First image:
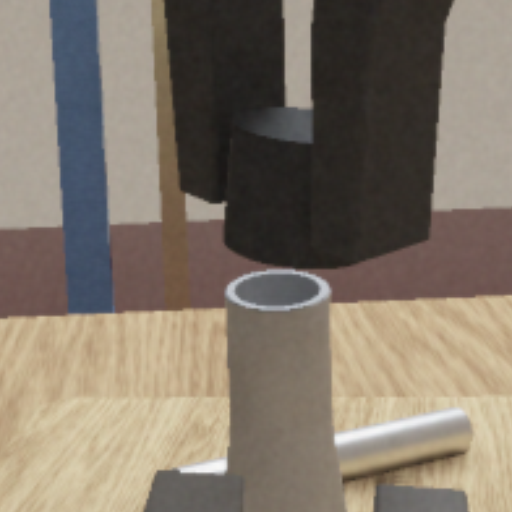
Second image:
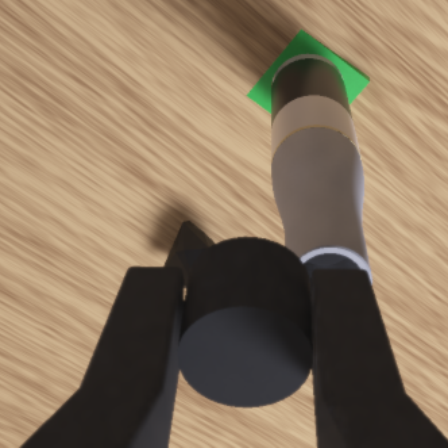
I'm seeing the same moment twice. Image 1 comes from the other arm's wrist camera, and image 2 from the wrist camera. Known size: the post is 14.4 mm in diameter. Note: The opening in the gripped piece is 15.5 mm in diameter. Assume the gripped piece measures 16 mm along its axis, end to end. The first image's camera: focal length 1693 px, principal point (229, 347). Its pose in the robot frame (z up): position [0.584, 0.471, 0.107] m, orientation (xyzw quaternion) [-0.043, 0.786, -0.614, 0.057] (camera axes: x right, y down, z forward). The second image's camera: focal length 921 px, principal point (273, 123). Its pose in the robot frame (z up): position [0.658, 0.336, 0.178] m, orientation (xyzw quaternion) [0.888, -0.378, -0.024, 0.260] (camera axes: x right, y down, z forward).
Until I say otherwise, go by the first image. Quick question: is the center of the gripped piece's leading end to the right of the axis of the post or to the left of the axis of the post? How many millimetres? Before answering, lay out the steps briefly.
Leading end at (296, 246), post at (277, 289)
Gap along the axis ≈ 12.0 mm
Pushed straight on, it lands at (298, 333)
Its miss has a component of 20.0 px to the right
Scale that way ≈ 7.56 px/mm
Offset = 20.0 / 7.56 = 2.6 mm
Answer: 2.6 mm right
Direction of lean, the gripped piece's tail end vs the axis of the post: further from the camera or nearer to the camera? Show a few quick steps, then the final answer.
Leading end at (296, 246)
10 mm back along its center line: (303, 169)
If it were straight, that would be at (294, 171)
The difference has a component of 2.0 px further from the camera
At about 2.66 px/mm, that's 2.0 / 2.66 = 0.8 mm
Its tail end leans asin(0.8 / 10) = 5° that way, so its leading end points nearer to the camera
Answer: Further
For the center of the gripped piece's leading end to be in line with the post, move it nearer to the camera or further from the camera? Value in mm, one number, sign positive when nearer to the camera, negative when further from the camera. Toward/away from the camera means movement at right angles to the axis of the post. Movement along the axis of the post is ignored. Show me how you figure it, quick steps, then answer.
The first image: leading end at (296, 246), post at (277, 289)
The second image: leading end at (248, 284), post at (329, 283)
Let g be the gap along the axis, d the offset away from the first image's camera, and s the offset to the right in the first image
s ≈ 2.7 mm
In the first image it looks 5.3 mm out along the axis: 0.92 g + 0.39 d = 5.3
In the second image it looks -12.1 mm across the axis (right is positive): 0.69 d - 0.72 s = -12.1
Solving: g = 12.0 mm, d = -14.7 mm
Answer: -14.7
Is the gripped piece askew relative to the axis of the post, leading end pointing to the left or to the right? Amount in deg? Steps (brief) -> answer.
Leading end at (296, 246)
10 mm back along its center line: (303, 169)
If it were straight, that would be at (294, 171)
The difference has a component of 9.0 px to the right
At about 8.12 px/mm, that's 9.0 / 8.12 = 1.1 mm
Its tail end leans asin(1.1 / 10) = 6° that way, so its leading end points to the left
Answer: 6 deg left
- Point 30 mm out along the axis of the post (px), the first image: (271, 75)
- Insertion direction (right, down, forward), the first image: [0.04, 0.91, 0.42]
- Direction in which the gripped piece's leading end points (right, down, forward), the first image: [-0.07, 0.93, 0.35]
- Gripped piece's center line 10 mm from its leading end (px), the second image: (246, 330)
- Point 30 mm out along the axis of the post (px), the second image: (342, 402)
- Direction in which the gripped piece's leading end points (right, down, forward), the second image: [0.01, -0.50, 0.87]
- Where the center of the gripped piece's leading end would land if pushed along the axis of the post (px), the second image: (250, 245)
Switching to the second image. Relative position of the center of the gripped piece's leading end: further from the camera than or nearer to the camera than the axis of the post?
Nearer
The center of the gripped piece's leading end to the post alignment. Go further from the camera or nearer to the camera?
Further
